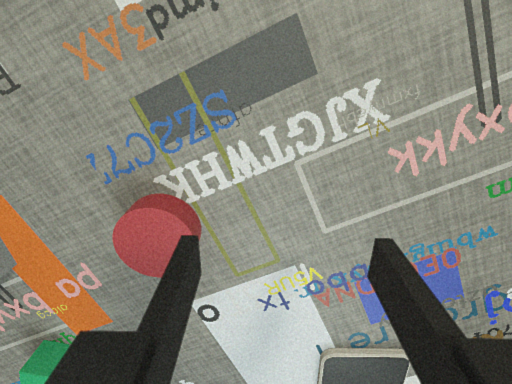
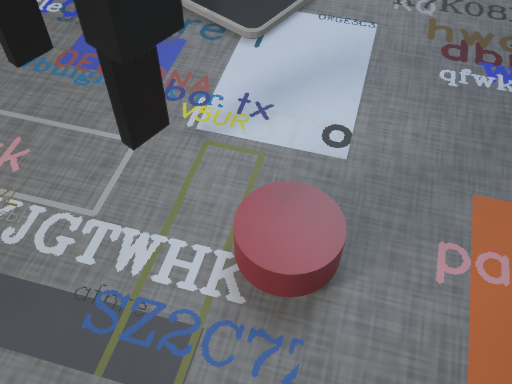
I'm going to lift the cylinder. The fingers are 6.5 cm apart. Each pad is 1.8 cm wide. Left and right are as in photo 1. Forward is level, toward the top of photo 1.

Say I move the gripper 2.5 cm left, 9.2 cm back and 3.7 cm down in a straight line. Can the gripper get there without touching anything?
Yes.
